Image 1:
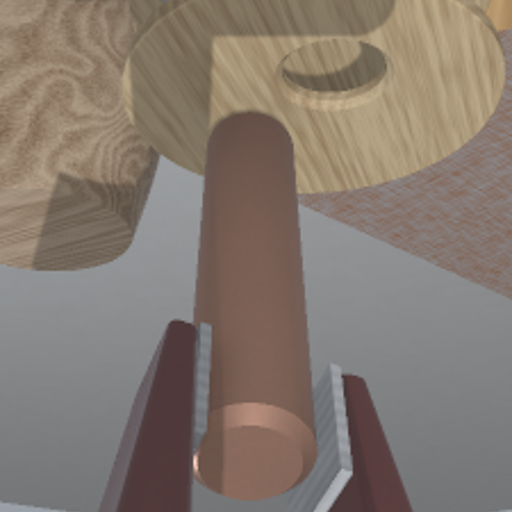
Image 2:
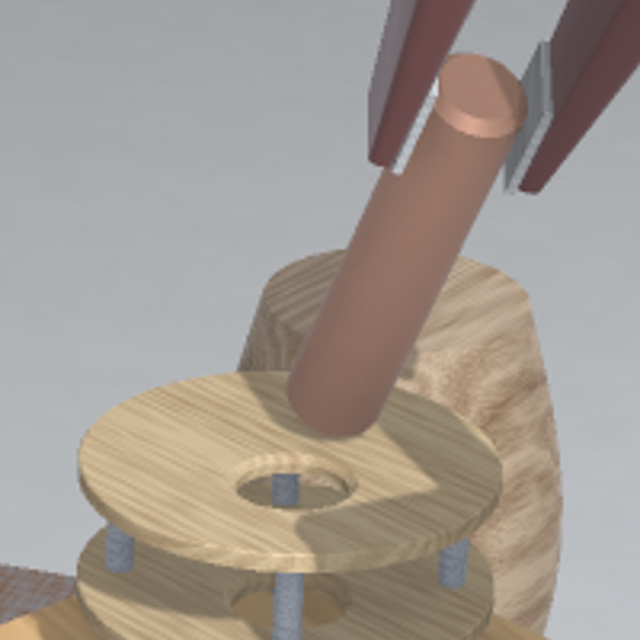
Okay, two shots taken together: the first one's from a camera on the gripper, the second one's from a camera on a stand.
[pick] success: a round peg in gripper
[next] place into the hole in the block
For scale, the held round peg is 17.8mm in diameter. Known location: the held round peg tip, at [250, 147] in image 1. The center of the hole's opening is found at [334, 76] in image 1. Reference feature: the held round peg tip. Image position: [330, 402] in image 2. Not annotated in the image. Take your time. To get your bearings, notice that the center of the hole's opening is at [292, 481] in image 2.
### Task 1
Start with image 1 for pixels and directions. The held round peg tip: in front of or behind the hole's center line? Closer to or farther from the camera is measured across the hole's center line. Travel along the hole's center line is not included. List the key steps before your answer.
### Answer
Image 1: leading end at [250, 147], hole at [334, 76]
Image 2: leading end at [330, 402], hole at [292, 481]
Let g be the gap along the axis, d the offset away from image 1's camera, and s the offset to the right in image 1
s ≈ -16.9 mm
In image 1 it looks 13.1 mm out along the axis: 0.81 g + 0.58 d + 0.03 s = 13.1
In image 2 it looks 6.2 mm across the axis (right is positive): -0.5 d - 0.86 s = 6.2
Solving: g = 4.9 mm, d = 16.7 mm
So: behind
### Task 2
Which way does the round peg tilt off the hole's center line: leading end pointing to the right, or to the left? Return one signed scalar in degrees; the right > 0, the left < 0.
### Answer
-1
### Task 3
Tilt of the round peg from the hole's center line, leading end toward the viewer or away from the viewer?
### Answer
away
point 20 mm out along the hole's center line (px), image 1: [338, 167]
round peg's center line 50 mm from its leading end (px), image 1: [250, 289]
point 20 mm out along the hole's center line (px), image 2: [297, 377]
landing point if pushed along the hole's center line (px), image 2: [329, 427]
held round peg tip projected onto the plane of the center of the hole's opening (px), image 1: [250, 127]
